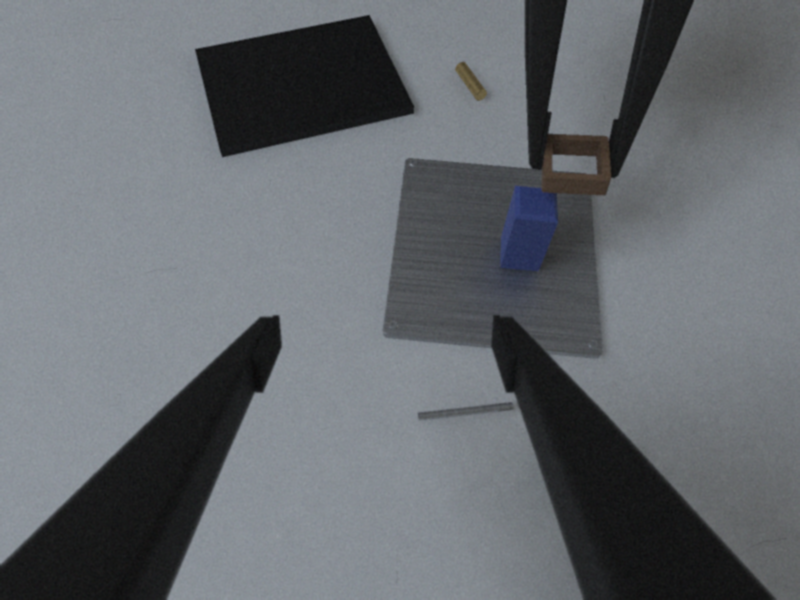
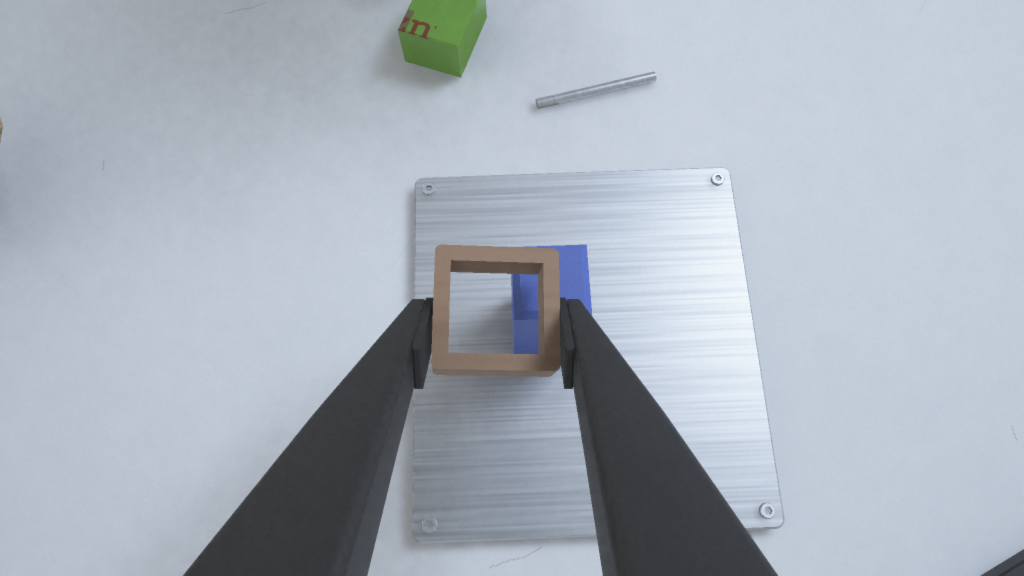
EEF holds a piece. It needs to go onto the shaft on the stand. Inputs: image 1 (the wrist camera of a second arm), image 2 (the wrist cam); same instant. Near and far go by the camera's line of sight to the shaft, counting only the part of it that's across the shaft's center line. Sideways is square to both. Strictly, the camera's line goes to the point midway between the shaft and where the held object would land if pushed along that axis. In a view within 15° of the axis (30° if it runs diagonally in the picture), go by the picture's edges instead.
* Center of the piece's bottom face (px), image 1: x=573, y=171
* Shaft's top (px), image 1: x=537, y=201
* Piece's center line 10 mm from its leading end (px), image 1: x=576, y=156
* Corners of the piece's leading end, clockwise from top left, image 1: x=542, y=148, x=603, y=151, x=606, y=196, x=541, y=192
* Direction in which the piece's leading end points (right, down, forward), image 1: [0.08, 0.55, 0.83]
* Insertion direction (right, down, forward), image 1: [-0.01, 0.50, 0.87]
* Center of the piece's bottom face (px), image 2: x=494, y=316
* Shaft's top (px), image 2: x=551, y=279
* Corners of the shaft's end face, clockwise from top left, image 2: x=518, y=251, x=580, y=248, x=585, y=308, x=521, y=310
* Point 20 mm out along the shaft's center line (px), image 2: x=555, y=253
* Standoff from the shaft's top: 0.97 cm
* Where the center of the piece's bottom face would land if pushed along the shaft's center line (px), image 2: x=494, y=325
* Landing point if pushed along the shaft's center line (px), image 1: x=568, y=184

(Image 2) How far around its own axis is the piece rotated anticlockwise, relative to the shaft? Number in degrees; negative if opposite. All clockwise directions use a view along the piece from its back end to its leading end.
-2

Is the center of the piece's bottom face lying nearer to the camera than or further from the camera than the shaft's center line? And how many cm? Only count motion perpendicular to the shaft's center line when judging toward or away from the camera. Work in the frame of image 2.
Nearer, 1.41 cm

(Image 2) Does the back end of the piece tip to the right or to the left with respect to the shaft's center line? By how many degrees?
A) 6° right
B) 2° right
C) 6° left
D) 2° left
A

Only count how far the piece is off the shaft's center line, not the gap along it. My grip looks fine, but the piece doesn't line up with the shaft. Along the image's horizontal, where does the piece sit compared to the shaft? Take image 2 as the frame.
To the left of it.

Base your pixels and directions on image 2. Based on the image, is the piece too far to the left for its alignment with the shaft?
Yes
